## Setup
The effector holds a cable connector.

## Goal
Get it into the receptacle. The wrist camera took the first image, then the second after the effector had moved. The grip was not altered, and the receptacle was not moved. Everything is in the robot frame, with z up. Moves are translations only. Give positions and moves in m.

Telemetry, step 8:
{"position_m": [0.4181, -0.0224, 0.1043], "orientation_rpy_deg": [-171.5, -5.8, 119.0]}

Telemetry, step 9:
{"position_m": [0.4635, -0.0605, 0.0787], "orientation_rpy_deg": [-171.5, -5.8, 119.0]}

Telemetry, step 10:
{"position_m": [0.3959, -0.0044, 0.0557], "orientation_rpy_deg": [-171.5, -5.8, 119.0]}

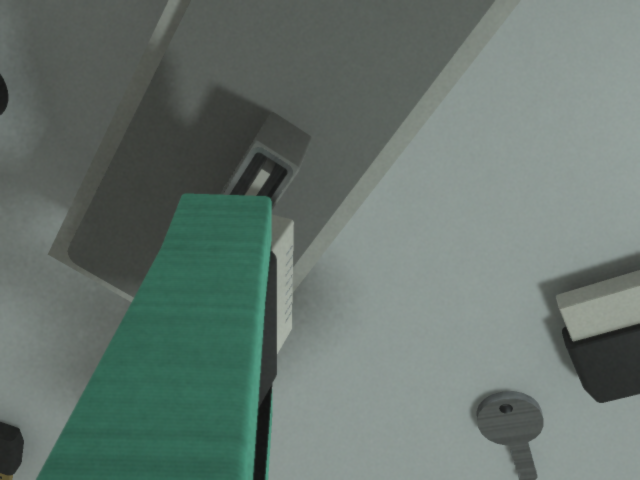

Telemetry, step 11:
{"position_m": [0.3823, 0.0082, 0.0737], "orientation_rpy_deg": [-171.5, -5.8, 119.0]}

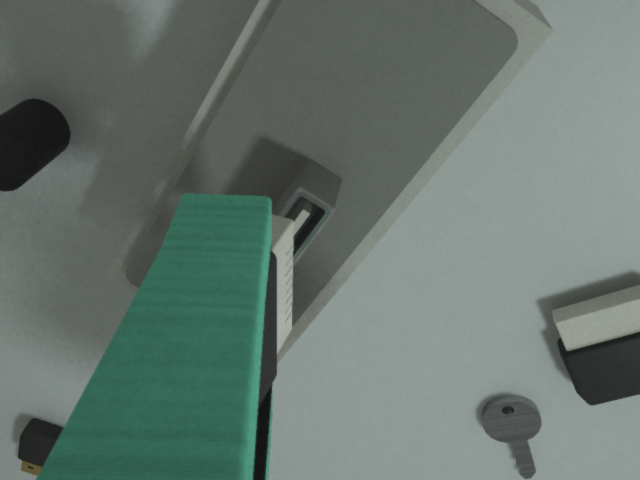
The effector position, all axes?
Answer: [0.3823, 0.0082, 0.0737]
